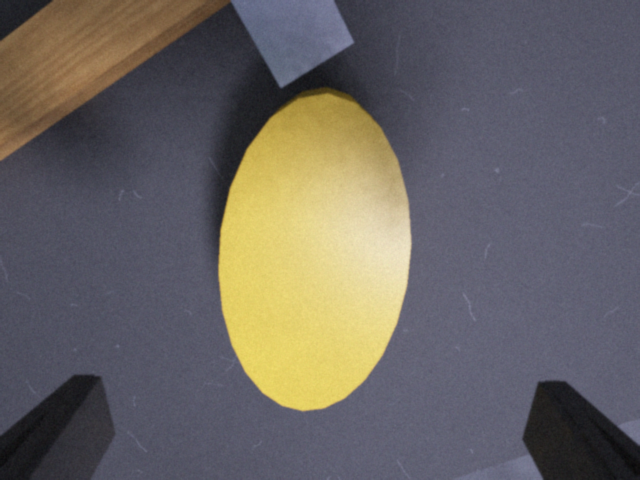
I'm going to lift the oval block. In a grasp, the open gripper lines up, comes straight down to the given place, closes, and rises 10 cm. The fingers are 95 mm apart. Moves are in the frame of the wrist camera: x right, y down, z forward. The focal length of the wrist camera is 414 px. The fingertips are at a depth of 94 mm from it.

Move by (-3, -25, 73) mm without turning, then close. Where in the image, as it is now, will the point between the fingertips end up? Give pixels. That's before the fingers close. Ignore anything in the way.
(311, 271)

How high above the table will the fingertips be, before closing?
30 mm

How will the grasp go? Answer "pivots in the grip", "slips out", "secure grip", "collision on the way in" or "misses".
secure grip

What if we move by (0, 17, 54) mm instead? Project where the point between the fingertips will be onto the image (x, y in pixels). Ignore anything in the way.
(319, 393)

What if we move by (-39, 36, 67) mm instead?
(217, 431)

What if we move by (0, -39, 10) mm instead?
(319, 235)

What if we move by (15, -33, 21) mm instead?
(371, 257)
